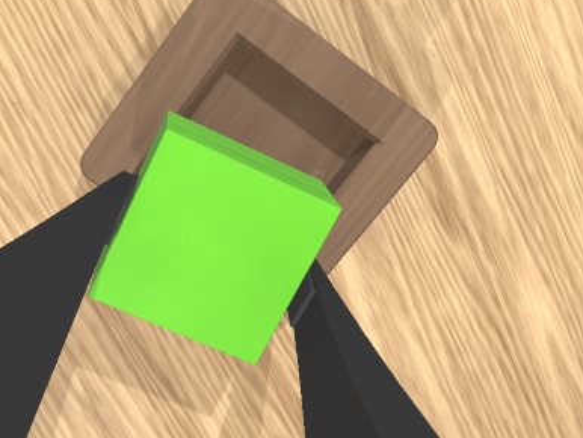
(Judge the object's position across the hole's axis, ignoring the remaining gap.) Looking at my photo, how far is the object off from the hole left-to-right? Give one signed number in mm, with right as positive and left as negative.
-16.7 mm

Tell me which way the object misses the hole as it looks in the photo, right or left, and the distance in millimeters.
Left, 16.7 millimeters

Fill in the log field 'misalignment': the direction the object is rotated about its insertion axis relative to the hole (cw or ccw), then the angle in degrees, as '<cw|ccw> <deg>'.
ccw 11

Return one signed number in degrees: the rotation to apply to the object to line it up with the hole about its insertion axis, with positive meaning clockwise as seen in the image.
11

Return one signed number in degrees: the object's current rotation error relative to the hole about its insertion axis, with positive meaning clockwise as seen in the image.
-11

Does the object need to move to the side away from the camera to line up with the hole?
No
